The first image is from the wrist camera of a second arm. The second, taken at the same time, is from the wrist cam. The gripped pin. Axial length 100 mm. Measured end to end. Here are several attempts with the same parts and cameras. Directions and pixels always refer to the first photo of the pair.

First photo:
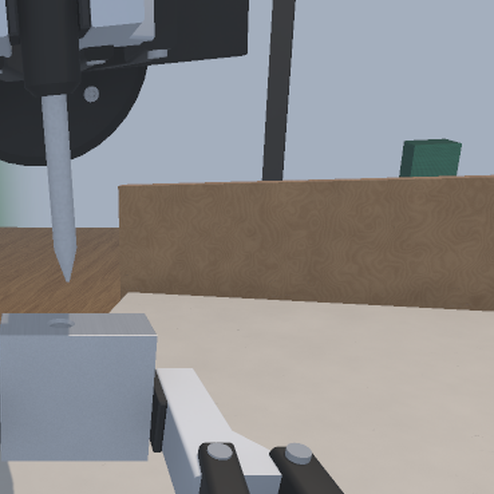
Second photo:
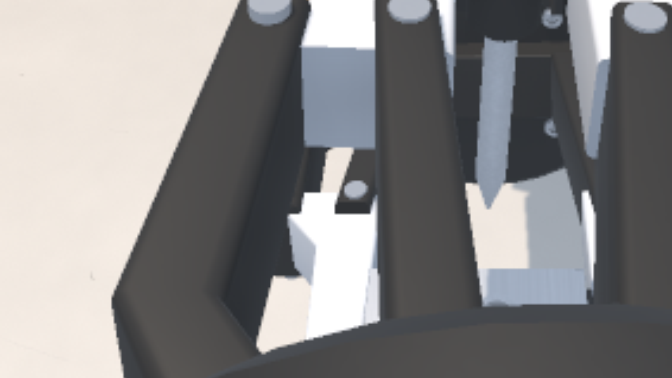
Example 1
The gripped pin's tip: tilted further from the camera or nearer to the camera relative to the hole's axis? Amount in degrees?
1° further
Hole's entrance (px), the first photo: [61, 323]

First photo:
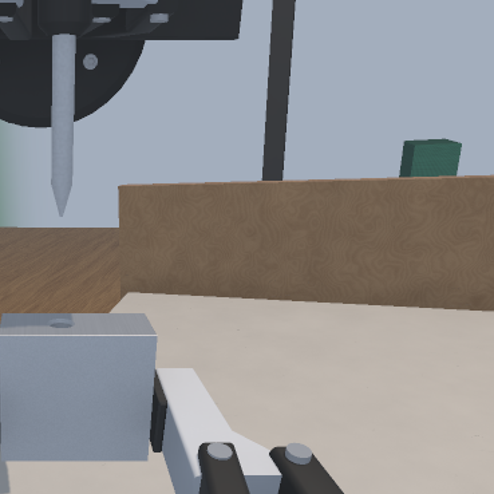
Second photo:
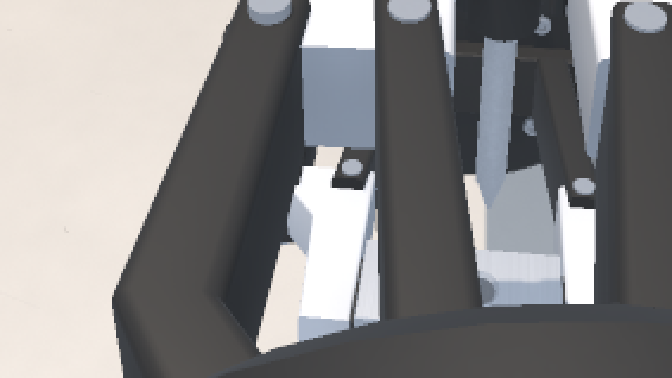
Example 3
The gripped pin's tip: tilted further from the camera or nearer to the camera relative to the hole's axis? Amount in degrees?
1° further
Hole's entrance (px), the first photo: [61, 323]

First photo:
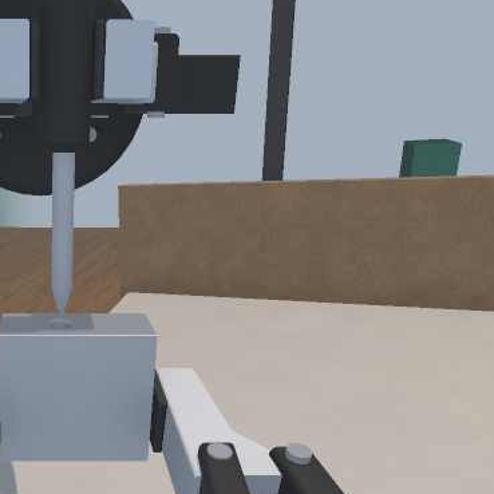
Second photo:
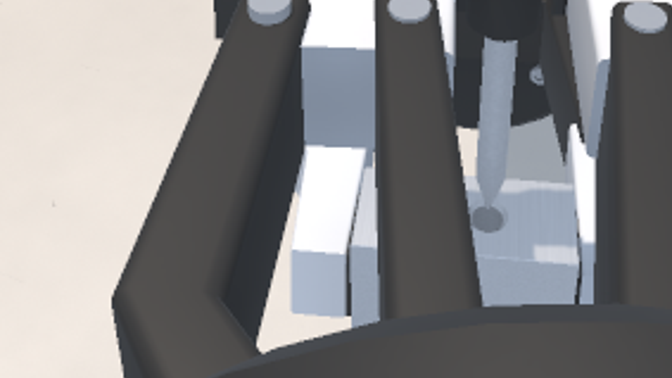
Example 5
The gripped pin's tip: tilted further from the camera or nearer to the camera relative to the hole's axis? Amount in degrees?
0°
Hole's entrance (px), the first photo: [61, 323]
